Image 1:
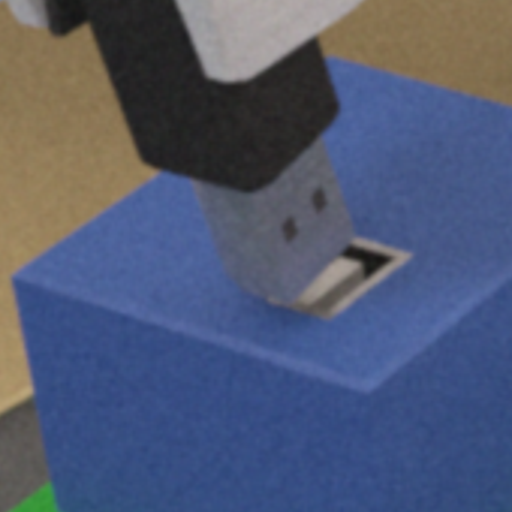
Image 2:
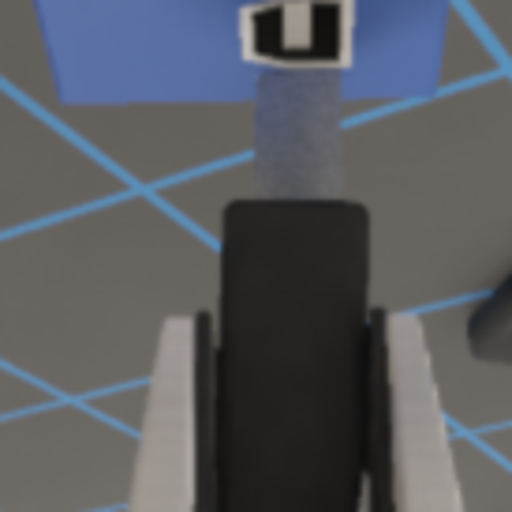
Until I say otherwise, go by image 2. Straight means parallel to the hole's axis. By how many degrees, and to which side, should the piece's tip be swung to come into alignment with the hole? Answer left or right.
2 degrees, left
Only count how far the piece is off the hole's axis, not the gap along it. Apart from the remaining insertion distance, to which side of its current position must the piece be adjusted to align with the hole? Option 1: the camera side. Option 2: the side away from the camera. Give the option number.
1
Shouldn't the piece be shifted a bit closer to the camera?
Yes
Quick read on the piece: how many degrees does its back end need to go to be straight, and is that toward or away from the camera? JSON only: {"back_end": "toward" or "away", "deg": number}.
{"back_end": "toward", "deg": 10}
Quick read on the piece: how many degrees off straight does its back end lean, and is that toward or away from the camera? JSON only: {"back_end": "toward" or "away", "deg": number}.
{"back_end": "away", "deg": 10}
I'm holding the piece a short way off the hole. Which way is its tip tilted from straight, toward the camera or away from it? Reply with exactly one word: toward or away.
toward
